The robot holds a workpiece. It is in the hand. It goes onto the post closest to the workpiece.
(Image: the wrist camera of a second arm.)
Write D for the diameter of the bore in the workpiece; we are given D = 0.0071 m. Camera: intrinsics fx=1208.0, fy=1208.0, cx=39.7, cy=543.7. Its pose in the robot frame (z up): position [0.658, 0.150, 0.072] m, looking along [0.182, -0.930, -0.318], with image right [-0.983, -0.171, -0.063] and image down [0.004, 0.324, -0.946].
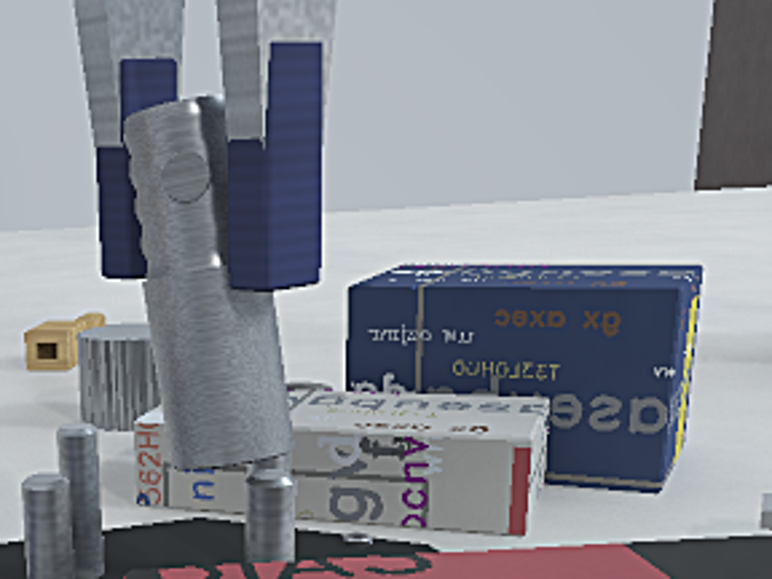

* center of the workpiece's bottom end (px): (232, 458)
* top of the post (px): (270, 474)
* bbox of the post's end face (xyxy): [251, 469, 289, 479]
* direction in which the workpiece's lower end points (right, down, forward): [0.17, 0.97, 0.17]
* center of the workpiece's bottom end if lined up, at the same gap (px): (270, 457)
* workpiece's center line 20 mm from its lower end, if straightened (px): (230, 304)
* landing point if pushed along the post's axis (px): (233, 474)

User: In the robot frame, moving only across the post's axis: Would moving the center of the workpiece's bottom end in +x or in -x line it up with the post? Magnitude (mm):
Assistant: -x, 4.8 mm

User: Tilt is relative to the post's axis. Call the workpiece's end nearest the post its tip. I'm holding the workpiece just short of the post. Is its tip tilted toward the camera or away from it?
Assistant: Toward the camera.

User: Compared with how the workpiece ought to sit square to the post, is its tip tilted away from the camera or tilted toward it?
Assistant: Toward it

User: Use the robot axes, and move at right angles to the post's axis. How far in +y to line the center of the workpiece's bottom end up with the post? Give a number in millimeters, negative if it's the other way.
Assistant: 0.2

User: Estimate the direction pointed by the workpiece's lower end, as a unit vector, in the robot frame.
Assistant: [-0.14, 0.12, -0.98]

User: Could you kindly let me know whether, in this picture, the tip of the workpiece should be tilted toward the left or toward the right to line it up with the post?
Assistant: The tip should be tilted toward the left.

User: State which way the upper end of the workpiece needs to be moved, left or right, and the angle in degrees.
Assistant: Right, 8 degrees
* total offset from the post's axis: 4.8 mm
